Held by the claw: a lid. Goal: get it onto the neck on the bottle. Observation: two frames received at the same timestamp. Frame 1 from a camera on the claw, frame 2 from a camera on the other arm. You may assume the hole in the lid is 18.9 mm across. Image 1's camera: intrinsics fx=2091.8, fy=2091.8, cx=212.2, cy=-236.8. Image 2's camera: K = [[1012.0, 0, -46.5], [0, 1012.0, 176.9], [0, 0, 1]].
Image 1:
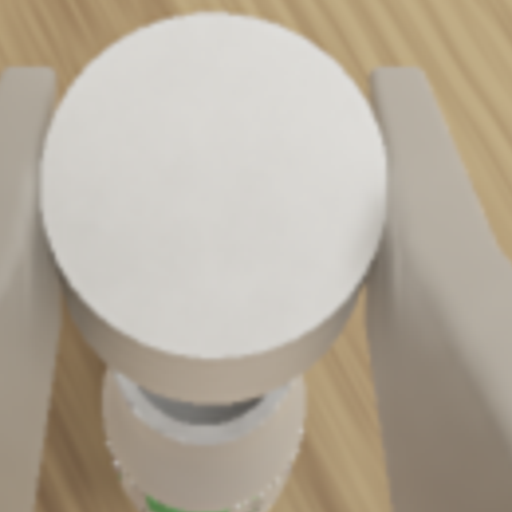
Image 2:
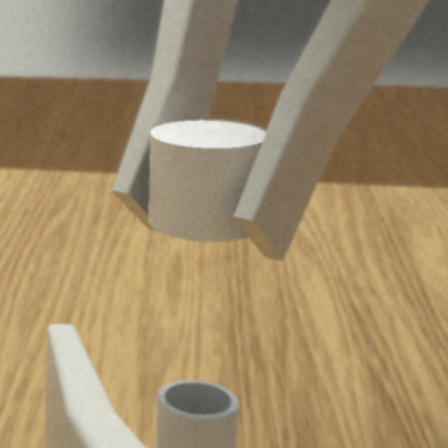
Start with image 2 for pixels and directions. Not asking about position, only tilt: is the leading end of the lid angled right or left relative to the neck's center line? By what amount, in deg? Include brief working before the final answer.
Leading end at (204, 223)
10 mm back along its center line: (206, 177)
If it were straight, that would be at (207, 177)
The difference has a component of 0.3 px left
At about 4.94 px/mm, that's 0.3 / 4.94 = 0.1 mm
Its top leans asin(0.1 / 10) = 1° that way, so its leading end points right
So: Right, 1°

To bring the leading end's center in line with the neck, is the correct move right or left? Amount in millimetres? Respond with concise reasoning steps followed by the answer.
Leading end at (204, 223), neck at (197, 398)
Gap along the axis ≈ 41.2 mm
Pushed straight on, it lands at (195, 398)
Its miss has a component of 2.4 px left
Scale that way ≈ 4.63 px/mm
Offset = 2.4 / 4.63 = 0.5 mm
So: Right, 0.5 mm
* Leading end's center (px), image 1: (211, 244)
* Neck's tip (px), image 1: (204, 345)
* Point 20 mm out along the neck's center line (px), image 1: (205, 303)
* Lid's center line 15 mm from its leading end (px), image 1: (213, 196)
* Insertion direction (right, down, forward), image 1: [-0.01, 0.43, 0.90]
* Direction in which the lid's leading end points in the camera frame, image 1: [-0.01, 0.43, 0.90]
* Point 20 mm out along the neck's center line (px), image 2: (202, 315)
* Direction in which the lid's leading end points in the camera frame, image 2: [0.03, 0.96, 0.28]
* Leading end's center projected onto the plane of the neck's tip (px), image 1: (209, 341)
